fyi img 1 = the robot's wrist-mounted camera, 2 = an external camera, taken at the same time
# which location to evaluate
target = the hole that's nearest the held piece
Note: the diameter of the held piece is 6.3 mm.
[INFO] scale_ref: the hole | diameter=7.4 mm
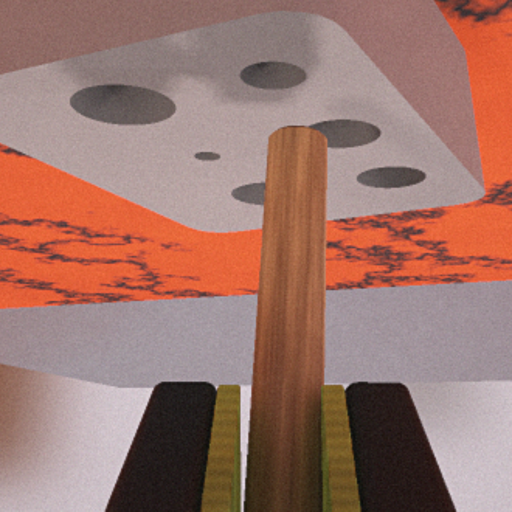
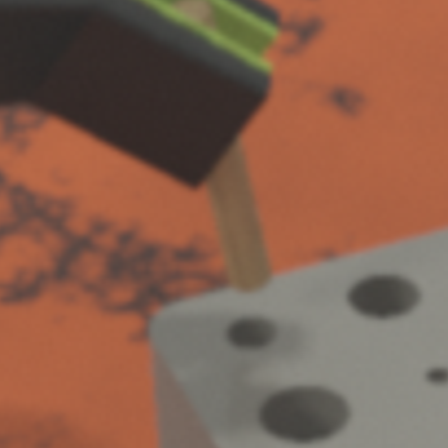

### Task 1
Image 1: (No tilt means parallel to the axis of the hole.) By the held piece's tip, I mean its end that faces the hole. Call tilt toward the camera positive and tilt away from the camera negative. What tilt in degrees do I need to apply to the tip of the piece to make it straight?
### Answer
+7°
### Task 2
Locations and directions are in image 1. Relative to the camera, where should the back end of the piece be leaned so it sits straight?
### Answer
Away from the camera
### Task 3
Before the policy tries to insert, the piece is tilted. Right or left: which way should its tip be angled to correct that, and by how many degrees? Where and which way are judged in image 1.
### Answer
Left, 3 degrees
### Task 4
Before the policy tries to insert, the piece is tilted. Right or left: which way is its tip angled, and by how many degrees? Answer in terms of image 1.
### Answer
Right, 3 degrees
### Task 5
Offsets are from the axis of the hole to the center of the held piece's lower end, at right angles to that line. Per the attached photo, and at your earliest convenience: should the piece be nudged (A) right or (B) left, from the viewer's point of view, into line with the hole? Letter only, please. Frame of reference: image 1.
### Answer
B
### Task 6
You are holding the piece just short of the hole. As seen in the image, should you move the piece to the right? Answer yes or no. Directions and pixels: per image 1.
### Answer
No
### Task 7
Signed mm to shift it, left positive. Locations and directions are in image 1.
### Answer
2.7 mm
